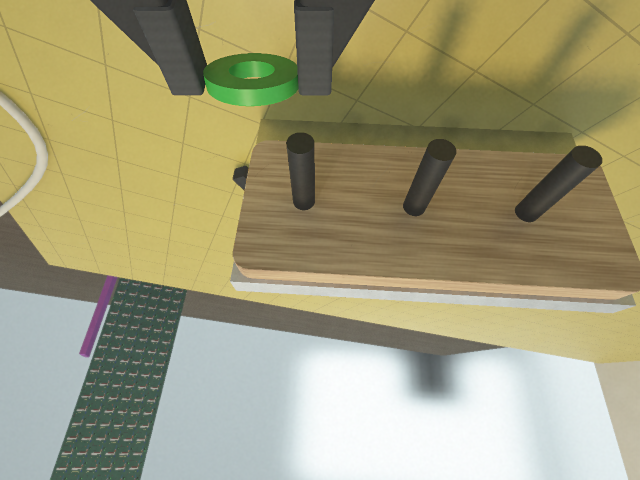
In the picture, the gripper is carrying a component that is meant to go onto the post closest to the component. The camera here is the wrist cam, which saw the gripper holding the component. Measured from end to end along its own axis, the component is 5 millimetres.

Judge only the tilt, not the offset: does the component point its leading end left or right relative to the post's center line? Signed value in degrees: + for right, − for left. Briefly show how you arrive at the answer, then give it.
Leading end at (253, 85)
10 mm back along its center line: (249, 49)
If it were straight, that would be at (247, 54)
The difference has a component of 2.3 px right
At about 3.63 px/mm, that's 2.3 / 3.63 = 0.6 mm
Its rear end leans asin(0.6 / 10) = 3° that way, so its leading end points left
Answer: -3

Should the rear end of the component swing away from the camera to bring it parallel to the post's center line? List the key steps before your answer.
If it were straight, the component would be seen about 52° from end-on
It's seen about 68° from end-on
Its rear end leans 68 - 52 = 16° away from the camera, so its leading end points toward the camera
Answer: No

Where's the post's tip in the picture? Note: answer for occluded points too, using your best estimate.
(300, 142)

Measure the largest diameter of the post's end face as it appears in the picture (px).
28 px

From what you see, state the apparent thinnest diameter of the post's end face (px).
22 px

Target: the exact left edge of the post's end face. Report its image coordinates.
(286, 144)

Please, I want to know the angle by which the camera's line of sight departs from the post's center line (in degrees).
43 degrees

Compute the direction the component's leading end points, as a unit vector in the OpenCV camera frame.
[-0.02, 0.68, 0.74]

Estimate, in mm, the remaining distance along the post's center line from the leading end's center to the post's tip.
25.4 mm

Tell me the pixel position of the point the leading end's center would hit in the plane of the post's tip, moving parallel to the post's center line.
(265, 145)
